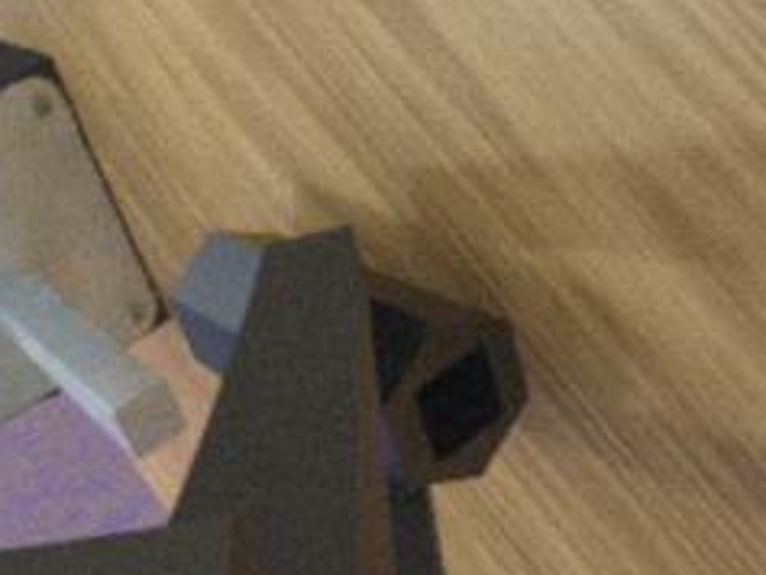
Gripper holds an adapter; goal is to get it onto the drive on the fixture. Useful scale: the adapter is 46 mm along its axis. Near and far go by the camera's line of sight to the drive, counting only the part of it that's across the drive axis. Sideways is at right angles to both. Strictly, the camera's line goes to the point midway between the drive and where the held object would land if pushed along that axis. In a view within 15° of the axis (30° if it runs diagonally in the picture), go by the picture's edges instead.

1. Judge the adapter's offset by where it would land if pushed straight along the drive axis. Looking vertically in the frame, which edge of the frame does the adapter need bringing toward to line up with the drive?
The bottom edge
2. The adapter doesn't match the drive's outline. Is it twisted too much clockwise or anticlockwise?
clockwise
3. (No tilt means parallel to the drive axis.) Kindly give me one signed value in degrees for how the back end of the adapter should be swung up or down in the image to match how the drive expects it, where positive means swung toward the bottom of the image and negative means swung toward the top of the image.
+2°
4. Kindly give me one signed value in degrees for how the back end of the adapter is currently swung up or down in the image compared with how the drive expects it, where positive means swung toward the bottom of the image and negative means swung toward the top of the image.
-2°
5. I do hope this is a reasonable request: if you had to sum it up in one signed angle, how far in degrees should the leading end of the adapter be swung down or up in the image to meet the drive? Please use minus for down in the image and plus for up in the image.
+2°
